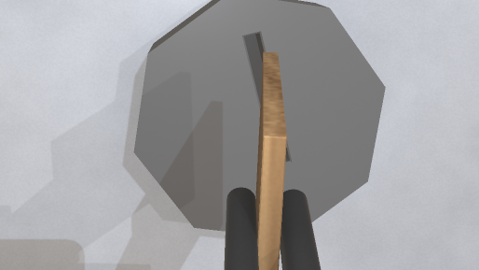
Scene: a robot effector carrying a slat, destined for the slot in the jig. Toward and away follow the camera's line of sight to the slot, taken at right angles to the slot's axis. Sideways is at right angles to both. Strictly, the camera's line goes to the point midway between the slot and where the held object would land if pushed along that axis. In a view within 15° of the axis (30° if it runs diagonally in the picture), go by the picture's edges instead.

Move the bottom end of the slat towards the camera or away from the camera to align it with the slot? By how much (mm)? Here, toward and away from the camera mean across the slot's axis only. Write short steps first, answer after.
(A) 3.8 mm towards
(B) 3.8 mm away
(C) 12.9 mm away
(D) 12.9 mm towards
Leading end at (266, 133), slot at (267, 100)
Gap along the axis ≈ 40.6 mm
Pushed straight in, it lands at (251, 95)
Its miss has a component of 10.8 px towards the camera
Scale that way ≈ 2.81 px/mm
Offset = 10.8 / 2.81 = 3.8 mm
Final answer: B
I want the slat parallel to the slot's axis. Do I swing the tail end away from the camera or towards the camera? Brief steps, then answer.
Leading end at (266, 133)
50 mm back along its center line: (267, 248)
If it were straight, that would be at (301, 223)
The difference has a component of 10.7 px away from the camera
At about 5.27 px/mm, that's 10.7 / 5.27 = 2.0 mm
Its tail end leans asin(2.0 / 50) = 2° that way, so its leading end points towards the camera
Final answer: towards
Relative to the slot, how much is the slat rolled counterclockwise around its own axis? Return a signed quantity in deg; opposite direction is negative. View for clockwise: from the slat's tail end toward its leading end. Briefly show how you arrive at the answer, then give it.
Across its leading end, its midline runs from (258, 132) to (273, 133)
Matched to the slot, that would run from (259, 134) to (273, 131)
So it's rolled about 16° clockwise
Final answer: -16
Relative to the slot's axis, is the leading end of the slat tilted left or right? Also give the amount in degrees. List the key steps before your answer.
Leading end at (266, 133)
50 mm back along its center line: (267, 248)
If it were straight, that would be at (301, 223)
The difference has a component of 41.1 px left
At about 5.62 px/mm, that's 41.1 / 5.62 = 7.3 mm
Its tail end leans asin(7.3 / 50) = 8° that way, so its leading end points right
Final answer: right, 8 deg
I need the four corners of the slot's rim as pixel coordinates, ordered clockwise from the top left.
(244, 37), (259, 33), (290, 161), (275, 165)
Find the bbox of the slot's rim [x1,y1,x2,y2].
[244, 33, 290, 165]
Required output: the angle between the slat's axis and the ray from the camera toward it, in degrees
24 deg
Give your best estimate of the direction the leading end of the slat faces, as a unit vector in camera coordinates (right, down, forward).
[0.04, -0.20, 0.98]
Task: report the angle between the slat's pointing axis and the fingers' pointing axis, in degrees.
6 deg
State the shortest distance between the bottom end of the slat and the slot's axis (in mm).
5.9 mm
